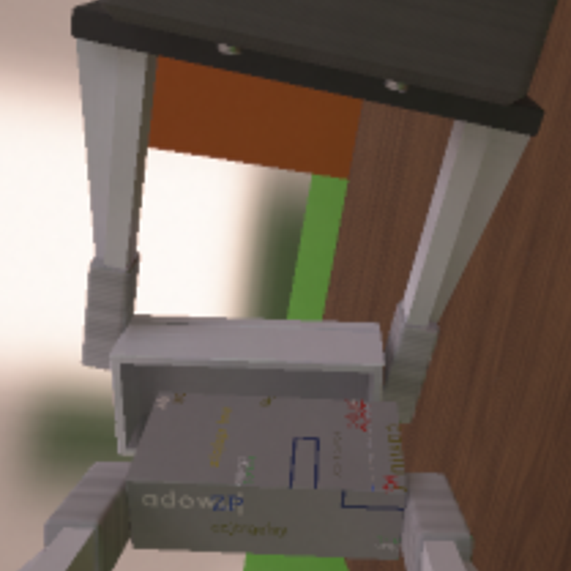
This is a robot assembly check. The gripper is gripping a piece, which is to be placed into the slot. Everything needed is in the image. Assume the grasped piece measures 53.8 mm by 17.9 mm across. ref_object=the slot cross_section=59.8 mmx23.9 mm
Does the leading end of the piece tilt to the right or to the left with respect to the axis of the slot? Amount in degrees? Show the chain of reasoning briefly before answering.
Leading end at (277, 428)
30 mm back along its center line: (265, 521)
If it were straight, that would be at (267, 514)
The difference has a component of 0.7 px to the left
At about 5.13 px/mm, that's 0.7 / 5.13 = 0.1 mm
Its back end leans asin(0.1 / 30) = 0° that way
Final answer: 0°

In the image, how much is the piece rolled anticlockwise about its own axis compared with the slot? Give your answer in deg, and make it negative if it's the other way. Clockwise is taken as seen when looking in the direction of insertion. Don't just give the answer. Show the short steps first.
Across its leading end, its midline runs from (161, 423) to (393, 433)
Matched to the slot, that would run from (161, 423) to (393, 433)
So it's rolled about 0°
Final answer: 0

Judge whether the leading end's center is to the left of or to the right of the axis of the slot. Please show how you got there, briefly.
Leading end at (277, 428), slot at (247, 411)
Gap along the axis ≈ 7.6 mm
Pushed straight in, it lands at (279, 411)
Its miss has a component of 31.5 px to the right
Scale that way ≈ 4.17 px/mm
Offset = 31.5 / 4.17 = 7.6 mm
Final answer: right
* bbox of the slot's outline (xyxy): [119, 363, 374, 457]
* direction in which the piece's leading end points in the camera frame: [0.02, -0.45, 0.89]
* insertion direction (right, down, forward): [0.01, -0.40, 0.92]
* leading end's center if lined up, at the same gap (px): (244, 429)
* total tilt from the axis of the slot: 3°
